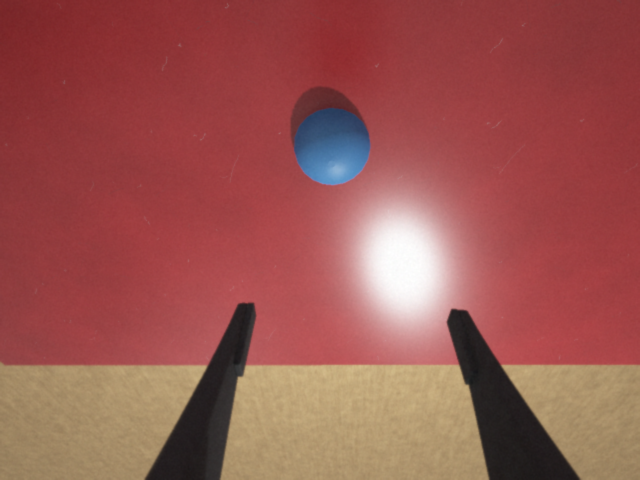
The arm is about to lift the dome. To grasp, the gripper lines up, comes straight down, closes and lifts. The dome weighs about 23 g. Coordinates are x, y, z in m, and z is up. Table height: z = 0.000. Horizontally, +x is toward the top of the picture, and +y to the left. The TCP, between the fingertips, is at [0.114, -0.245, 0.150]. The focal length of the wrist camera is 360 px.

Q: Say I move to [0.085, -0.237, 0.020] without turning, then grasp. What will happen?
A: The fingers miss it, and close on air.

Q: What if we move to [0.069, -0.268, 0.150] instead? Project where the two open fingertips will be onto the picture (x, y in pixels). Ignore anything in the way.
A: [319, 376] and [479, 381]

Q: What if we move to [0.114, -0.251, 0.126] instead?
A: [279, 265] and [449, 270]

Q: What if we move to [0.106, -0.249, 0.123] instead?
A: [277, 273] and [439, 278]

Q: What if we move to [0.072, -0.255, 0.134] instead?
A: [293, 340] and [443, 345]

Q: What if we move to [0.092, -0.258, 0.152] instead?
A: [293, 348] and [470, 354]

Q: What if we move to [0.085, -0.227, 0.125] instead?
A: [234, 307] and [383, 311]

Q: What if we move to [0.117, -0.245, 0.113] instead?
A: [269, 240] and [429, 244]

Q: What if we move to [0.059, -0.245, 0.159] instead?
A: [265, 405] and [425, 411]
